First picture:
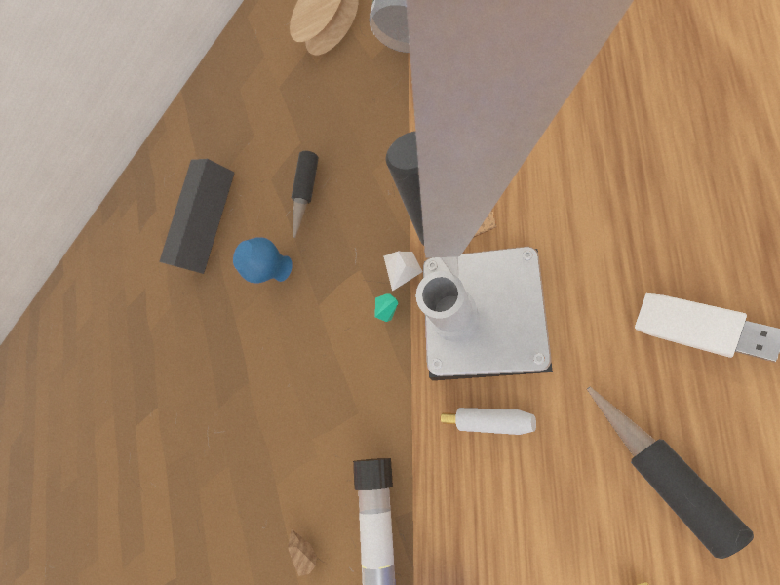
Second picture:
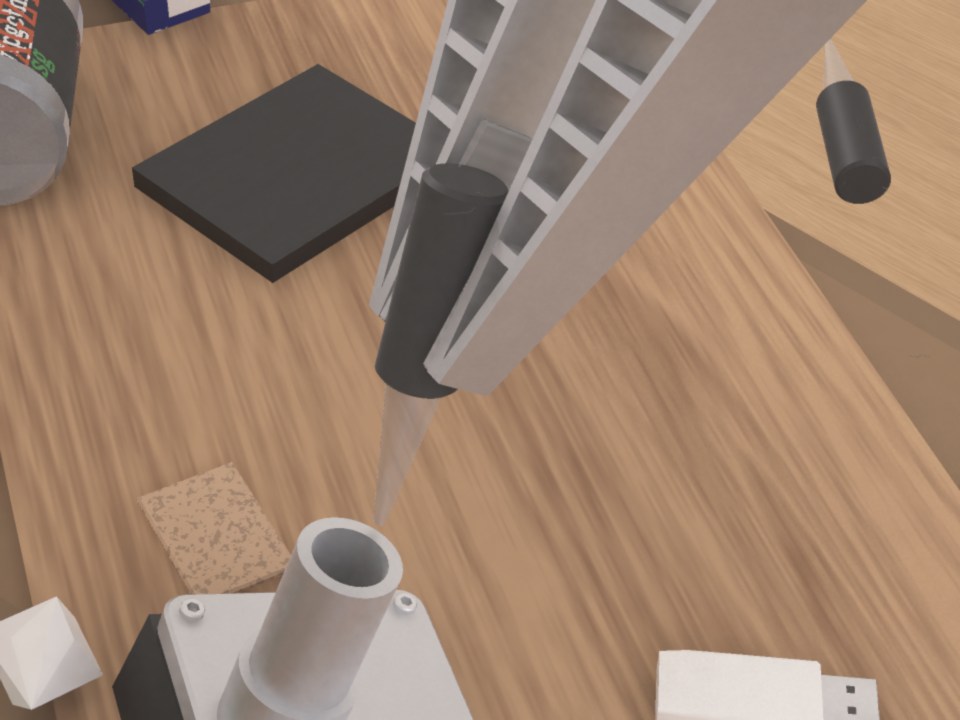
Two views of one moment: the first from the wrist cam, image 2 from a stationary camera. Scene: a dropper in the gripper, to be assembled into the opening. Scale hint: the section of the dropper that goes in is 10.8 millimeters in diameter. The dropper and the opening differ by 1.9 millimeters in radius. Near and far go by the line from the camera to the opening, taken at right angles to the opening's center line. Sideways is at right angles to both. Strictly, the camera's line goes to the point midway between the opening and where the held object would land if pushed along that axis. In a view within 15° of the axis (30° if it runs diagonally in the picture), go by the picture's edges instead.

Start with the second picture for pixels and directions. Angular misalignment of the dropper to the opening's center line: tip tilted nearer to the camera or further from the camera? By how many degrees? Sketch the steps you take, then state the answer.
If it were straight, the dropper would be seen about 50° from end-on
It's seen about 59° from end-on
Its rear end leans 59 - 50 = 9° further from the camera, so its tip points nearer to the camera
=> 9° nearer

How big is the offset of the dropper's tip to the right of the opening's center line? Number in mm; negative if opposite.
2.2

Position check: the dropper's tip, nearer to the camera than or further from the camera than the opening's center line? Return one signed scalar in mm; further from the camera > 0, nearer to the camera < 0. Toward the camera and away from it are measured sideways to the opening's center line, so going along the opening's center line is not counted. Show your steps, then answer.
The second picture: tip at [378, 522], opening at [350, 557]
The first picture: tip at [456, 275], opening at [440, 294]
Let g be the gap along the axis, d the offset away from the second picture's camera, and s the offset to the right in the second picture
s ≈ 2.2 mm
In the second picture it looks 7.9 mm out along the axis: 0.75 g + 0.66 d = 7.9
In the first picture it looks 9.5 mm across the axis (right is positive): 0.89 d + 0.45 s = 9.5
Solving: g = 2.1 mm, d = 9.6 mm
=> 9.6

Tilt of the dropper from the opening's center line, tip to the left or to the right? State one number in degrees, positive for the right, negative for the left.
8
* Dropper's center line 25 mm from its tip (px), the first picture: [444, 240]
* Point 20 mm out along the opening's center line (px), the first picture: [430, 279]
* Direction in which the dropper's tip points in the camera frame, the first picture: [0.30, 0.45, 0.84]
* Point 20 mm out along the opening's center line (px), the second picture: [385, 477]
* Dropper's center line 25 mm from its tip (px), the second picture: [409, 405]
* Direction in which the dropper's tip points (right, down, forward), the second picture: [-0.24, 0.87, 0.43]
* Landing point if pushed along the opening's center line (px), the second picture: [375, 530]
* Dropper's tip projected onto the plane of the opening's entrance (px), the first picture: [456, 277]
